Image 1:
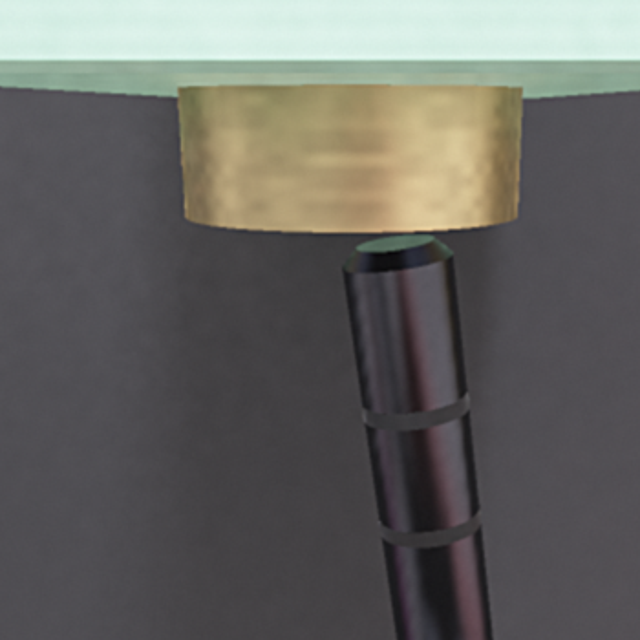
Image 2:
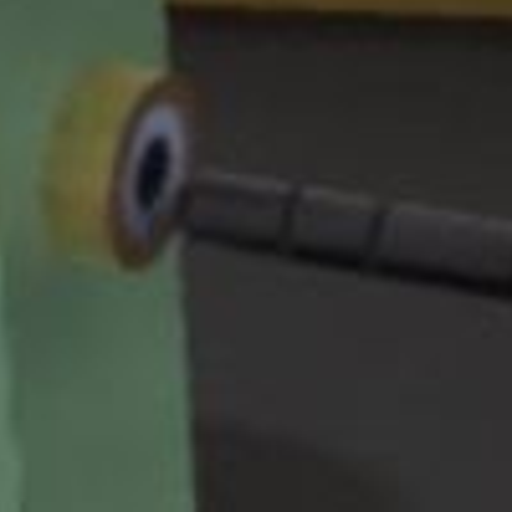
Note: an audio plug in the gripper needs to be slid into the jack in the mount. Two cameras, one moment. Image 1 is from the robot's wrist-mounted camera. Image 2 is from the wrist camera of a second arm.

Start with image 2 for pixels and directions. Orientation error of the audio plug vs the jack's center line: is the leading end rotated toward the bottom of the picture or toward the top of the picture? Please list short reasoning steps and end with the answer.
Leading end at (186, 205)
20 mm back along its center line: (414, 245)
If it were straight, that would be at (405, 251)
The difference has a component of 7.2 px toward the top of the picture
At about 12.03 px/mm, that's 7.2 / 12.03 = 0.6 mm
Its back end leans asin(0.6 / 20) = 2° that way, so its leading end points toward the bottom of the picture
Final answer: Down

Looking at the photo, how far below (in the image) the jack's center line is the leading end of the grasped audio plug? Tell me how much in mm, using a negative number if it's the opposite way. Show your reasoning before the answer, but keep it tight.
Leading end at (186, 205), jack at (152, 173)
Gap along the axis ≈ 1.9 mm
Pushed straight in, it lands at (167, 201)
Its miss has a component of 24.7 px toward the bottom of the picture
Scale that way ≈ 11.79 px/mm
Offset = 24.7 / 11.79 = 2.1 mm
Final answer: 2.1

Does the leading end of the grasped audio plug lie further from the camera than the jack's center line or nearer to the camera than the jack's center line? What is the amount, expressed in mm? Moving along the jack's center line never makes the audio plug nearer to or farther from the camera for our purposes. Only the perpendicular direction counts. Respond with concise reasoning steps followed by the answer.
Image 2: leading end at (186, 205), jack at (152, 173)
Image 1: leading end at (395, 242), jack at (352, 215)
Let g be the gap along the axis, d the offset away from image 2's camera, and s the offset downward in image 2
s ≈ 2.1 mm
In image 2 it looks 3.4 mm out along the axis: 0.92 g + 0.39 d = 3.4
In image 1 it looks 2.4 mm across the axis (right is positive): 0.83 d - 0.55 s = 2.4
Solving: g = 1.9 mm, d = 4.3 mm
Final answer: Further, 4.3 mm

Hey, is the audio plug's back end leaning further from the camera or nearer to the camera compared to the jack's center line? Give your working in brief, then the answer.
If it were straight, the audio plug would be seen about 68° from end-on
It's seen about 76° from end-on
Its back end leans 76 - 68 = 8° further from the camera, so its leading end points nearer to the camera
Final answer: Further

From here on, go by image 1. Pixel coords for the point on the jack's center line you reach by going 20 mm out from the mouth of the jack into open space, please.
(355, 569)

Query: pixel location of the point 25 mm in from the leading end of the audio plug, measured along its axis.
(443, 629)

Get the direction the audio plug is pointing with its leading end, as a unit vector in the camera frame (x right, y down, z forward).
[-0.13, -0.90, -0.42]

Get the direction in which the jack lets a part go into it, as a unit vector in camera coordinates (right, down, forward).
[0.00, -0.93, -0.37]

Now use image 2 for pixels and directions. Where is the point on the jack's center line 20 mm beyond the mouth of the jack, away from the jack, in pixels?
(373, 218)

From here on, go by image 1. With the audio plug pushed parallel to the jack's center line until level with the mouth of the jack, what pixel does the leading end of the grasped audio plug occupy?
(395, 208)

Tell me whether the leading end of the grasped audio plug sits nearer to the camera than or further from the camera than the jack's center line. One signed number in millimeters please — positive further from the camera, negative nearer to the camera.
4.1

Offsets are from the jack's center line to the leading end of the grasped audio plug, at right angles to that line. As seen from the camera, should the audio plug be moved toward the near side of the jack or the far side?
near
